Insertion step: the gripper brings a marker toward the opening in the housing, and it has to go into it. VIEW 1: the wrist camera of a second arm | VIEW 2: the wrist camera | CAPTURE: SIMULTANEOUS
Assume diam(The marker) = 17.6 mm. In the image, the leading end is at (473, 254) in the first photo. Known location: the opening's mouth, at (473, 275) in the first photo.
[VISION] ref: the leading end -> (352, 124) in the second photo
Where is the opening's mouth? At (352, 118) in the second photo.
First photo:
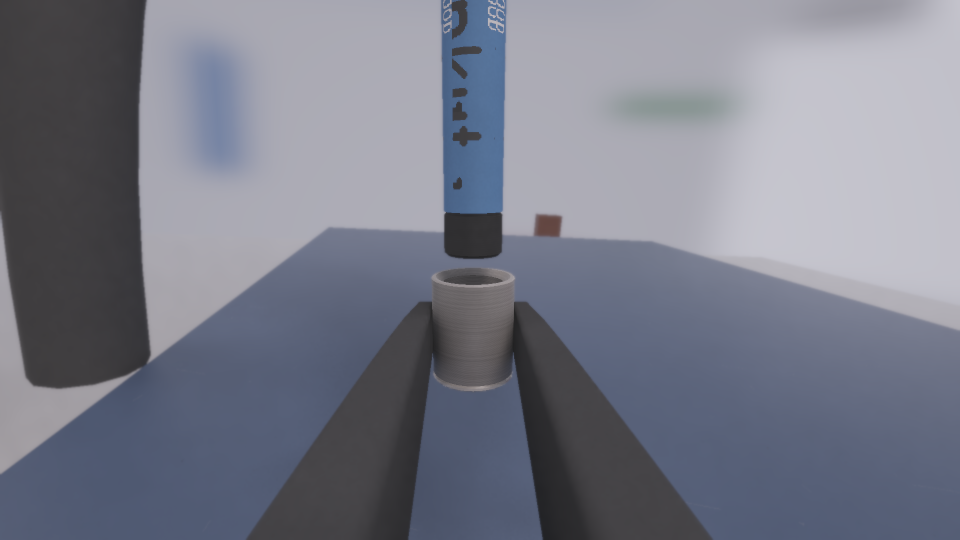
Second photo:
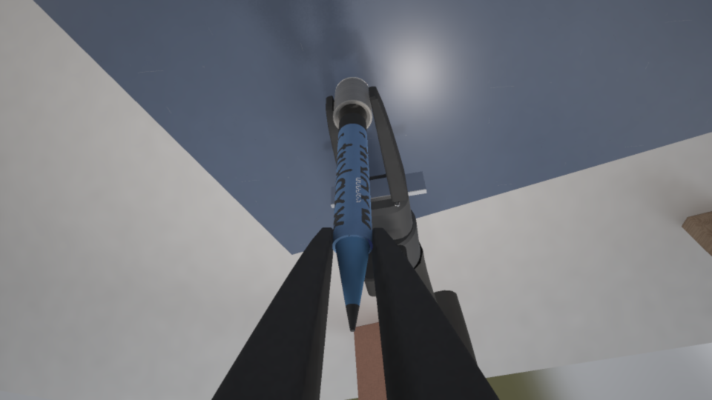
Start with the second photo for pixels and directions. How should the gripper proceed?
It's lined up and straight, so slide it straight in.
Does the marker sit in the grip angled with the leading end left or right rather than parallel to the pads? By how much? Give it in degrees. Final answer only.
0°
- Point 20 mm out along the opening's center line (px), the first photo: (473, 210)
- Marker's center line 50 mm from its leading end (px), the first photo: (473, 77)
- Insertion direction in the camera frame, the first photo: [0.00, 0.98, 0.22]
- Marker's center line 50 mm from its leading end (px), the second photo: (352, 176)
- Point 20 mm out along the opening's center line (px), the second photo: (352, 136)
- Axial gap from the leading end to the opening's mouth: 6.7 mm
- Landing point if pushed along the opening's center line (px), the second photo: (352, 118)
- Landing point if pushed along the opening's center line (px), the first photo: (473, 275)
